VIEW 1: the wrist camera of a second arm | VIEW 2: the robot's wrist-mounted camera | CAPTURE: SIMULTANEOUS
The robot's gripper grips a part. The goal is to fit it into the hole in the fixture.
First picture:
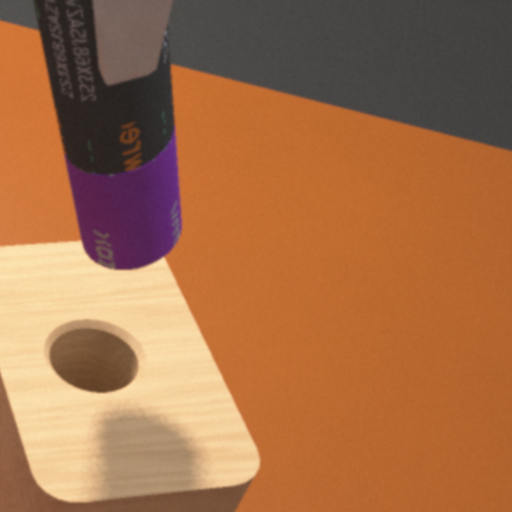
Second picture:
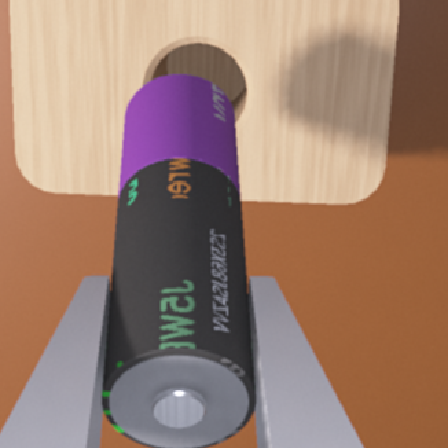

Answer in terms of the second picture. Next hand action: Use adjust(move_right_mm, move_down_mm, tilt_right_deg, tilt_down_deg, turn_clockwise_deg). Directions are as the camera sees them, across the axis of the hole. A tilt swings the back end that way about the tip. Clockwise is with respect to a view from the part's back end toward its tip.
adjust(1.0, 0.6, -4, -21, 0)
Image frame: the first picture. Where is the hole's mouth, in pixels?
(95, 355)
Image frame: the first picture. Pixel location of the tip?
(131, 232)
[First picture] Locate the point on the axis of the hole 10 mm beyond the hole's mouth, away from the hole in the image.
(104, 323)
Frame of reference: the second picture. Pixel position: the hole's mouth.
(197, 93)
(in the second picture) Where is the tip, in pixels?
(179, 121)
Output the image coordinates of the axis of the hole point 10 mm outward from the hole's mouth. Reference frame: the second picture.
(194, 101)
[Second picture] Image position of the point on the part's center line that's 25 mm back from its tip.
(179, 202)
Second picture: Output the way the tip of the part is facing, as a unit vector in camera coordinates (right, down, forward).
[-0.02, -0.65, 0.76]
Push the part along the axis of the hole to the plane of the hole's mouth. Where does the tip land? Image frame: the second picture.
(193, 90)
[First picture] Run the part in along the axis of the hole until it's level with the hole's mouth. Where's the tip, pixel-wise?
(96, 351)
